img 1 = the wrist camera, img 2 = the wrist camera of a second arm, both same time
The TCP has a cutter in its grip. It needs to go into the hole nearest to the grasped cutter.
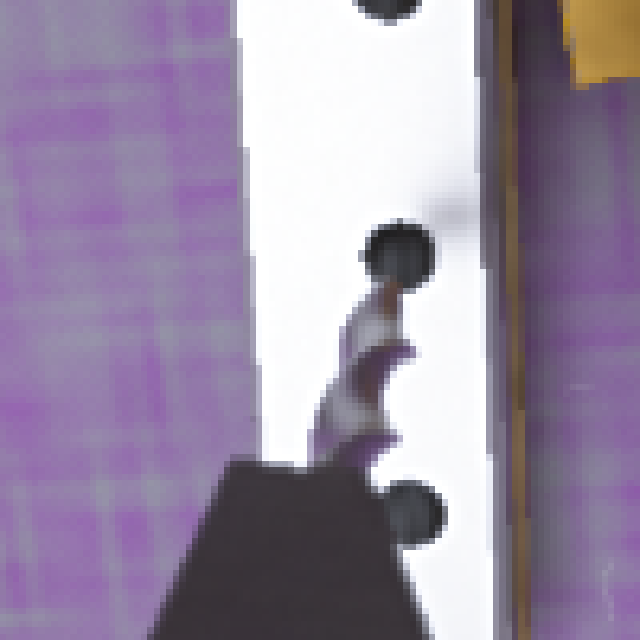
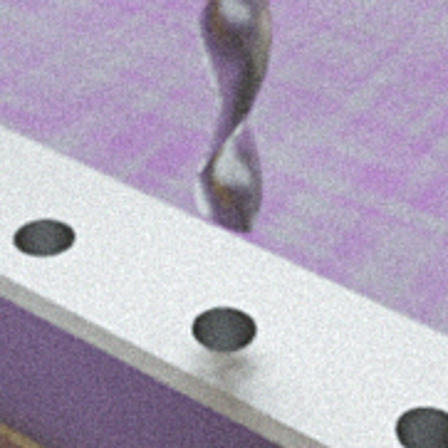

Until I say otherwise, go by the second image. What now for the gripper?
It's lined up and straight, so guide it straight in.
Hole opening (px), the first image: [399, 257]
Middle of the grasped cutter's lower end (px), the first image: [387, 313]
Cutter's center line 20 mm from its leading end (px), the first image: [366, 394]
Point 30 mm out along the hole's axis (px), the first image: [371, 361]
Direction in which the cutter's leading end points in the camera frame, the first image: [0.13, -0.20, 0.97]
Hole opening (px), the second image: [224, 328]
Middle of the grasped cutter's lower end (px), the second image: [227, 217]
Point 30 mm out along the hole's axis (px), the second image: [232, 124]
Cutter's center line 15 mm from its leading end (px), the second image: [231, 104]
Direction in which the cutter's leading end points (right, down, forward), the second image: [-0.10, 0.74, 0.67]
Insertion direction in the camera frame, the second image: [-0.10, 0.74, 0.67]
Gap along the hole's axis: 18 mm
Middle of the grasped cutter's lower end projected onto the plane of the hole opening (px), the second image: [222, 330]
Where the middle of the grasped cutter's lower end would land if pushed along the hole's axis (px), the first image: [402, 257]

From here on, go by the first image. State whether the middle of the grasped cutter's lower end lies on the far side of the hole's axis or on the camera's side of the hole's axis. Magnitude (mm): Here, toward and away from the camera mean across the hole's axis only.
0 mm
